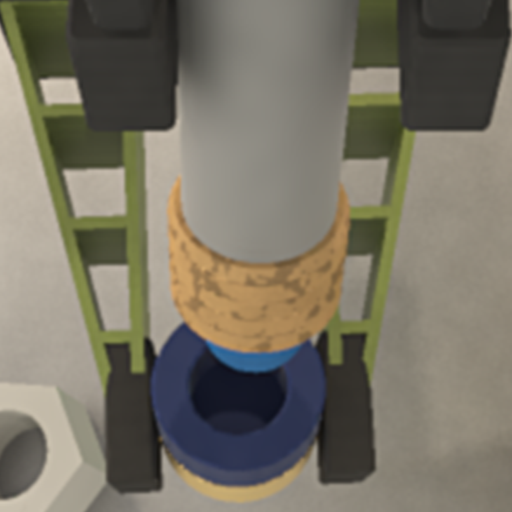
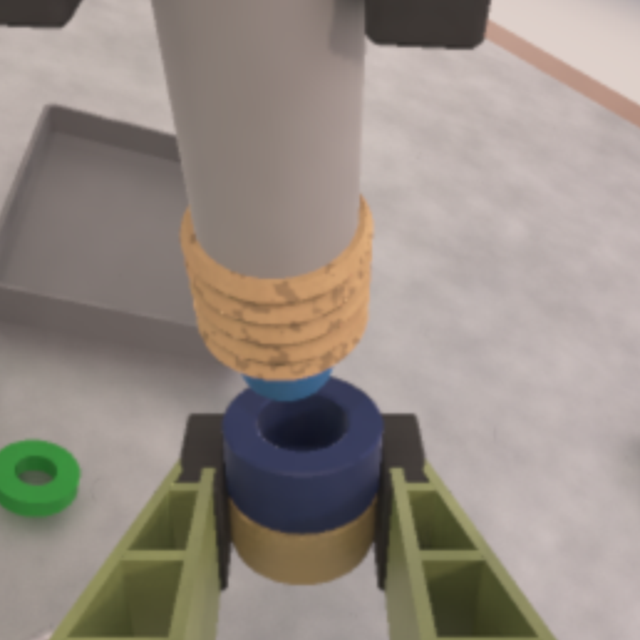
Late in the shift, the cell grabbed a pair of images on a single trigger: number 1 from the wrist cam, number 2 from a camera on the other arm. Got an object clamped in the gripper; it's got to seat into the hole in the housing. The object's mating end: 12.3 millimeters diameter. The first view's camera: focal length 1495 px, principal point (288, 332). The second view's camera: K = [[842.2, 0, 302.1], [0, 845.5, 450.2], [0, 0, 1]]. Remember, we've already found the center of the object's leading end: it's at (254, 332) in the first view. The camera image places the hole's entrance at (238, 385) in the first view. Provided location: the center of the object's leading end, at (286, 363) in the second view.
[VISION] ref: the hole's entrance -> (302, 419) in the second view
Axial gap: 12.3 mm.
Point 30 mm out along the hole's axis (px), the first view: (238, 317)
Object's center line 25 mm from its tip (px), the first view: (259, 204)
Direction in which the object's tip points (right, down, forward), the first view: [-0.04, 0.57, 0.82]
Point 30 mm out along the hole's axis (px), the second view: (302, 224)
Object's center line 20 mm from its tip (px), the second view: (278, 254)
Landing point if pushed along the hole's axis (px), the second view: (287, 435)
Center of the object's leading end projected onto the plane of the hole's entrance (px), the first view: (253, 358)
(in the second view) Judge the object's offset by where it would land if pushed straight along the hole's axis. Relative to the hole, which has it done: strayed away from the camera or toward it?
toward
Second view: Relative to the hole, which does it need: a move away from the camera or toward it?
away
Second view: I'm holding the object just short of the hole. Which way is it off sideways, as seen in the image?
Left.
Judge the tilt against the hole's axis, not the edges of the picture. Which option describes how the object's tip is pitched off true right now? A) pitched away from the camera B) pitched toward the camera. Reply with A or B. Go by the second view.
A
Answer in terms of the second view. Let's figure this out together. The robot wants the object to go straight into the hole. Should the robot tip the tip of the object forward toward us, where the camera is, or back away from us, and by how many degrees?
Forward toward us, 18 degrees.
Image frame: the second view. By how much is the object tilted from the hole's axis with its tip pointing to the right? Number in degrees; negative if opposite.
+2
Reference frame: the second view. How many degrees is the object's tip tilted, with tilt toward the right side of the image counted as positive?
2°
